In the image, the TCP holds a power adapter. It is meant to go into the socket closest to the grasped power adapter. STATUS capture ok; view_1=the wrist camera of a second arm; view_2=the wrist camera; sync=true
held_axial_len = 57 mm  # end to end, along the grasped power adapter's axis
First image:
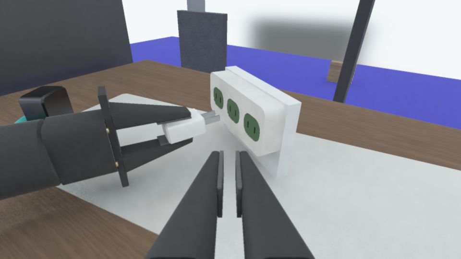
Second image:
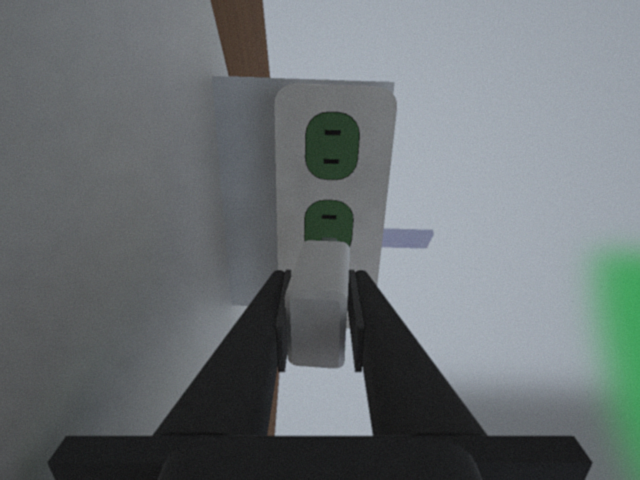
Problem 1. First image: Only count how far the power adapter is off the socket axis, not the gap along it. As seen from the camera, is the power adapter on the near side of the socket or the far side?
near
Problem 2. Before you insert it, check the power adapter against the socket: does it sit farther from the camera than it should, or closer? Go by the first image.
Closer
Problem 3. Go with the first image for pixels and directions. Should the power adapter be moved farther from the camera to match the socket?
Yes
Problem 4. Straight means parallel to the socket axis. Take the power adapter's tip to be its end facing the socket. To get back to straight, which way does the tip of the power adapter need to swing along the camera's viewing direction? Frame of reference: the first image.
Away from the camera
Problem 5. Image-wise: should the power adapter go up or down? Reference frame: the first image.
Up
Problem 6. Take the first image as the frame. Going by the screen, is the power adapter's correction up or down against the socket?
The correction is up on the screen.
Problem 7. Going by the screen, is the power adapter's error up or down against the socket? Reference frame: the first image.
The error is down on the screen.
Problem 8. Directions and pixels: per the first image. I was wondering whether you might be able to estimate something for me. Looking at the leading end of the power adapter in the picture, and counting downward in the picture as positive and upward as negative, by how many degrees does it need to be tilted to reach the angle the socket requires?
+5°
